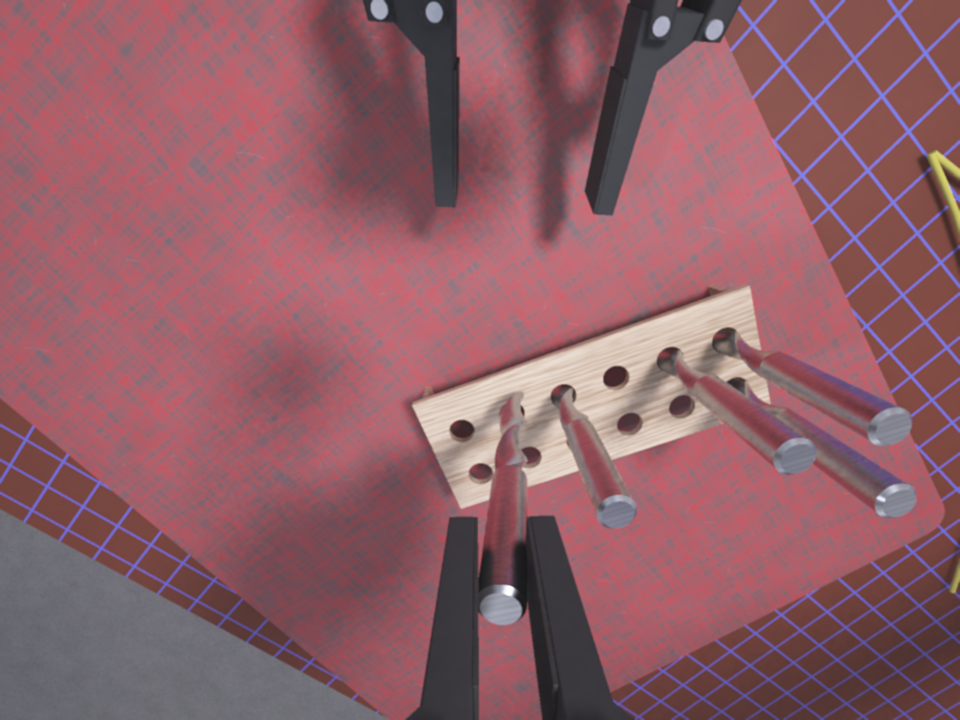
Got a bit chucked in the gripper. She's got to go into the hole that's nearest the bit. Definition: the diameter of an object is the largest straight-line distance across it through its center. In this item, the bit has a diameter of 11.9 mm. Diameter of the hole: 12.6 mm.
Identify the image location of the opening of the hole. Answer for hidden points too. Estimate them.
(512, 413)

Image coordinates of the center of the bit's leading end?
(514, 400)

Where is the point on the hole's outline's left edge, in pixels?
(499, 416)

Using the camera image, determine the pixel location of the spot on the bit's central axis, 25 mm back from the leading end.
(513, 425)

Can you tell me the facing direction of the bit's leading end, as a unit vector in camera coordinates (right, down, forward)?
[0.09, -0.33, 0.94]

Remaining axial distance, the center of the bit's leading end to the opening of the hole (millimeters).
1.5 mm

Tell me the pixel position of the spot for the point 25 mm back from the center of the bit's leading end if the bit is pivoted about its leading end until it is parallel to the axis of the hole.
(519, 425)

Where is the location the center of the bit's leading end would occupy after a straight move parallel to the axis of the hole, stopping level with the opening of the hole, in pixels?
(514, 399)

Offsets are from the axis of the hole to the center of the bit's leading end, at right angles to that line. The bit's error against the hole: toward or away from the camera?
Toward

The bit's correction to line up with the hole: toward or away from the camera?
Away

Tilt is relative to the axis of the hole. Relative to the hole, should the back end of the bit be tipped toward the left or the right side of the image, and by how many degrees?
Toward the right side, 6 degrees

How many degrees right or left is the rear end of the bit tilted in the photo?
6° left.

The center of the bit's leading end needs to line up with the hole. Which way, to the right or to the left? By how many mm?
Left, 2.4 mm

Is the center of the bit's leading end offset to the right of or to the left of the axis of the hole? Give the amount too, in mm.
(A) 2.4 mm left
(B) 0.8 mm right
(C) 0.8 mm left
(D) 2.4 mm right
D
